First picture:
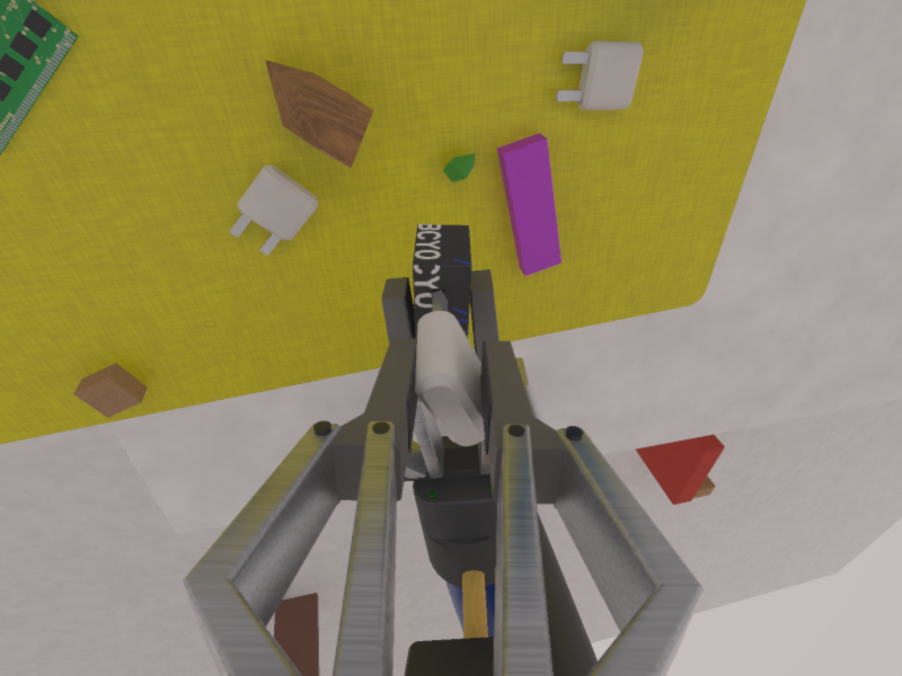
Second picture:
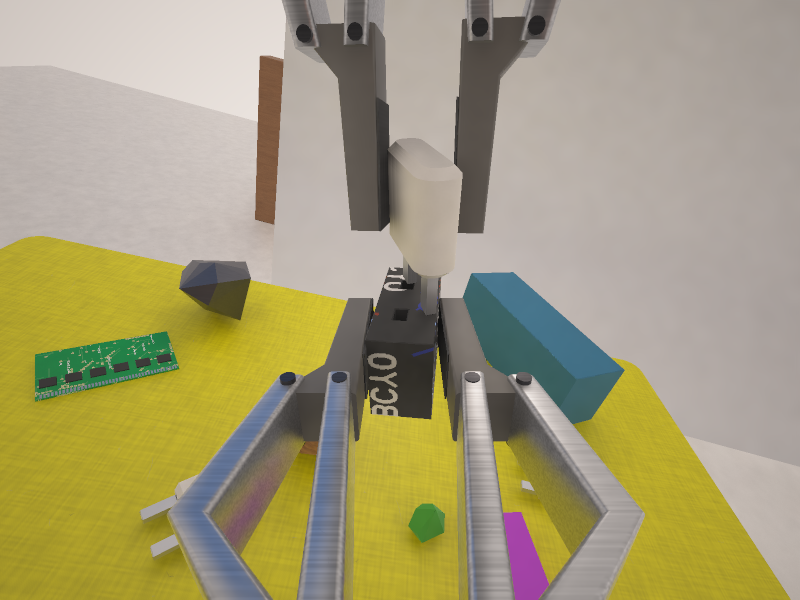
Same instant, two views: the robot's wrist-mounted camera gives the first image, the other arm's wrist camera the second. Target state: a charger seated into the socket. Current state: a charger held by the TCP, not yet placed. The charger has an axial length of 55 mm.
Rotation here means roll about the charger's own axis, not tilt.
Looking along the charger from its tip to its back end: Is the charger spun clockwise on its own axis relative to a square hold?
yes
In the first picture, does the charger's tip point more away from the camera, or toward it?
away
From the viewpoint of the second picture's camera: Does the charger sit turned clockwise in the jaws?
no
